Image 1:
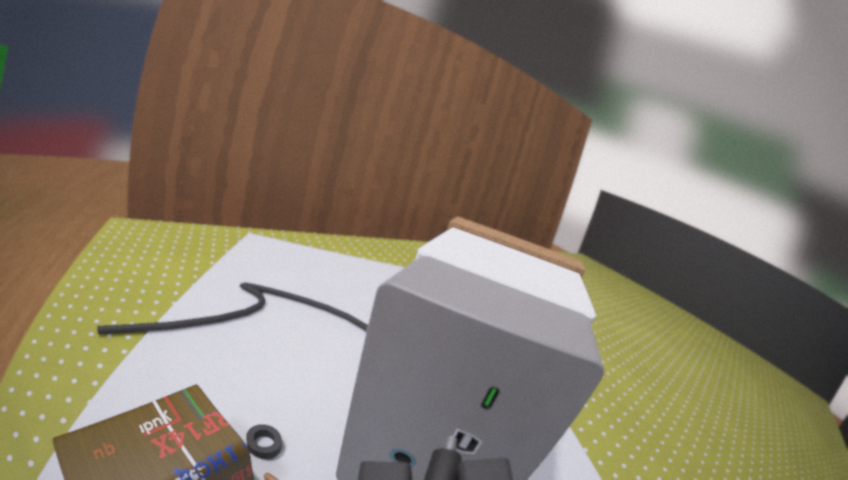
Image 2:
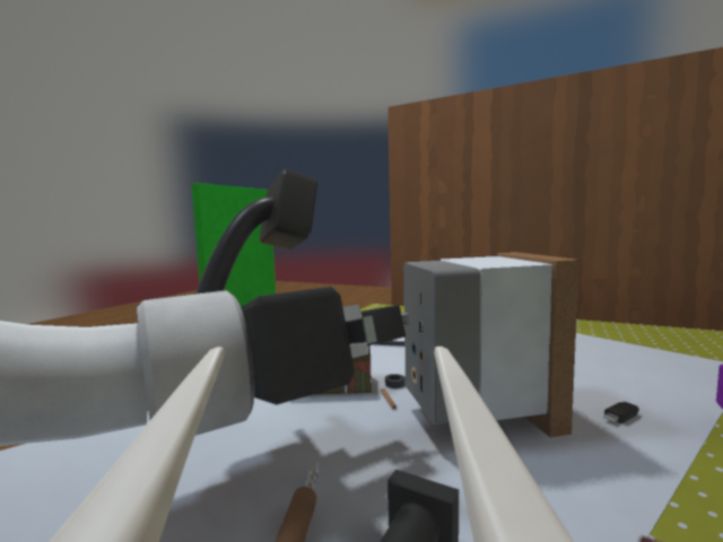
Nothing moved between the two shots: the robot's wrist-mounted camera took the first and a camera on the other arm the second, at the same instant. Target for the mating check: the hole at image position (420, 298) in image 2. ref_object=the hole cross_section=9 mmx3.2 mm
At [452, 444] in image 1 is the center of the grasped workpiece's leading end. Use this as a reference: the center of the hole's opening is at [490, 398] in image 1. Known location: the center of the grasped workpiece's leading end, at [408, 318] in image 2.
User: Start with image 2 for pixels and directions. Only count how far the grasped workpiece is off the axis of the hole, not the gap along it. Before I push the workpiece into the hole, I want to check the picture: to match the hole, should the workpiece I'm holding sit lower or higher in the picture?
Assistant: higher

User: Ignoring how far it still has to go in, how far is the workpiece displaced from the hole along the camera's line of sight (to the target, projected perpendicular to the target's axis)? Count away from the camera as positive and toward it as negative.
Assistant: +7.6 mm

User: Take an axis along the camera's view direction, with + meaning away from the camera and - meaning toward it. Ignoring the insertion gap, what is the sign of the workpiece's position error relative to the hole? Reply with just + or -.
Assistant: +

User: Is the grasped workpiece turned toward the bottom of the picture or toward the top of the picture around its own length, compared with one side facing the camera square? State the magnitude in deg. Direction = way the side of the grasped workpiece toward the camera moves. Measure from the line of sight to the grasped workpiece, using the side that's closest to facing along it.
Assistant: Hard to tell from this view: somewhere between 33° up and 12° down. I'd look again from closer, or from another side.

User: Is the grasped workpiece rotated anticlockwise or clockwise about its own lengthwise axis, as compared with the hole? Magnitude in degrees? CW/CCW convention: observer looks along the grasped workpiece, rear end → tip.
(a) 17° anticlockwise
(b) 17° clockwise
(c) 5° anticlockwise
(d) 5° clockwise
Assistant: a

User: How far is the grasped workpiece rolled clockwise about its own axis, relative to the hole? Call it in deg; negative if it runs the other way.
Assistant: -17

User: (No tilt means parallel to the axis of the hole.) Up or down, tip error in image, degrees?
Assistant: Up 5°

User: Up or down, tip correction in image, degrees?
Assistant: Down 5°
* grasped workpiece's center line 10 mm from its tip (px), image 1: [444, 471]
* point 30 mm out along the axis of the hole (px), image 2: [379, 301]
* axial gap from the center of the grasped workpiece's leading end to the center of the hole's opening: 8.0 mm
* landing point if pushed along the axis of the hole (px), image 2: [418, 317]
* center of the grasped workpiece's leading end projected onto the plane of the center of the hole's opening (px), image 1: [458, 426]

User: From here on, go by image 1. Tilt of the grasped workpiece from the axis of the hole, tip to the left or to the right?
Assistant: left

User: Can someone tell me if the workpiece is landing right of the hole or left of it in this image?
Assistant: It's landing left of it.

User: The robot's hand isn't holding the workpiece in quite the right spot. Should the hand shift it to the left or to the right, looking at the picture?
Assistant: It should shift it to the right.
